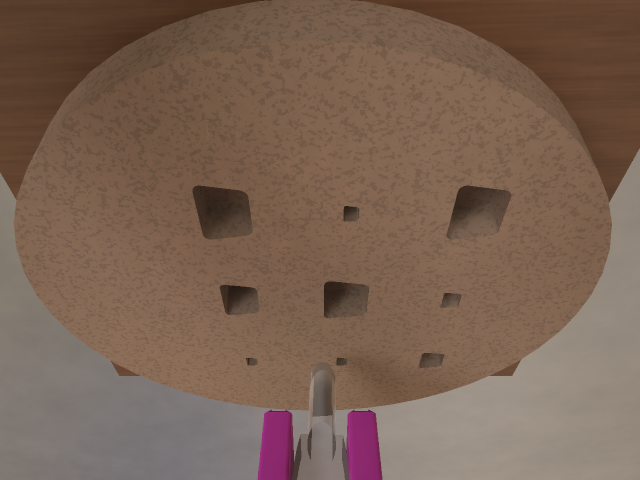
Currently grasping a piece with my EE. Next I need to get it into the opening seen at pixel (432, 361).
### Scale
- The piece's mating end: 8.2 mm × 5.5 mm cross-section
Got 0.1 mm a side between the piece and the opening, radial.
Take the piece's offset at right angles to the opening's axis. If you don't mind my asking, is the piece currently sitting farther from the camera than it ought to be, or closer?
closer
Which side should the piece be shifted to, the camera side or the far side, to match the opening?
The far side, 13 mm.
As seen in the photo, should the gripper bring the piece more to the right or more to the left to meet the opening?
It should bring it more to the right.
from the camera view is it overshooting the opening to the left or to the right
to the left
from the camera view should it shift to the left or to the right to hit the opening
to the right
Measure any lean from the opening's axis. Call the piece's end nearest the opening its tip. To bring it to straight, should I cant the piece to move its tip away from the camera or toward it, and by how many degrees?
Tip toward the camera, 9°
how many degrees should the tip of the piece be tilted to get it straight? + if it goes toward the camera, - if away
+9°
